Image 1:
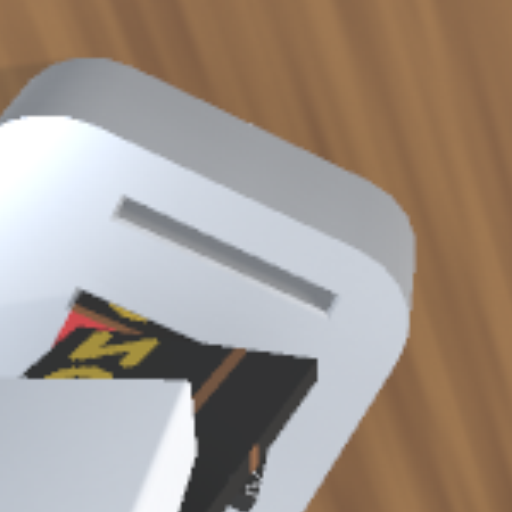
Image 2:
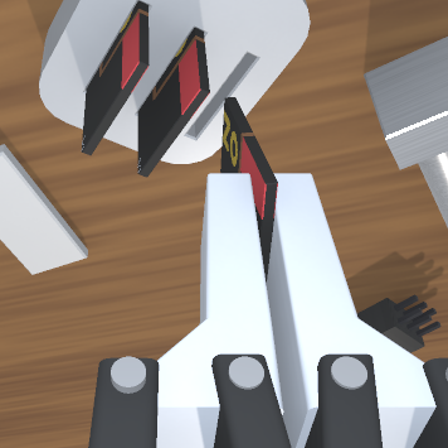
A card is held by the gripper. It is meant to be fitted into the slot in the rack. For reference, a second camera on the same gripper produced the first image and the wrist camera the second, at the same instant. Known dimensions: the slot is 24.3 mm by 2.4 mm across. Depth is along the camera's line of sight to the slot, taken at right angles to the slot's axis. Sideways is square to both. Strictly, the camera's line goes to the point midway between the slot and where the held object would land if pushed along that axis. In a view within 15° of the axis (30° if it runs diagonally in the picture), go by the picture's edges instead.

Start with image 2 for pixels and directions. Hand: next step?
Swing the card's rear end 8 deg left and 12 deg to the far side, pivoting on its leading end. Turn it 28 deg clockwise, as seen from its rear end. Then slide it straight in.
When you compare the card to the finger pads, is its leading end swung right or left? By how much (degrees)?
left, 6 deg
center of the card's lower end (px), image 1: [196, 351]
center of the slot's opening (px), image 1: [227, 258]
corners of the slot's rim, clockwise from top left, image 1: [124, 199], [336, 297], [326, 314], [115, 217]
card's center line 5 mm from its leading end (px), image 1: [173, 376]
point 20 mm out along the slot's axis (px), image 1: [189, 368]
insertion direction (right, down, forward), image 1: [0.00, -0.40, 0.91]
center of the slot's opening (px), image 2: [220, 98]
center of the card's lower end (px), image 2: [226, 152]
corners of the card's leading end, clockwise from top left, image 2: [224, 97], [235, 96], [228, 203], [218, 204]
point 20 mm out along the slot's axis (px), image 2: [227, 161]
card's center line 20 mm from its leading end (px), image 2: [249, 206]
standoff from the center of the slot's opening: 17.2 mm
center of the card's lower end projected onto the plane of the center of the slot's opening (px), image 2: [220, 98]
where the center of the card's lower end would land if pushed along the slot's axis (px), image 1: [228, 258]
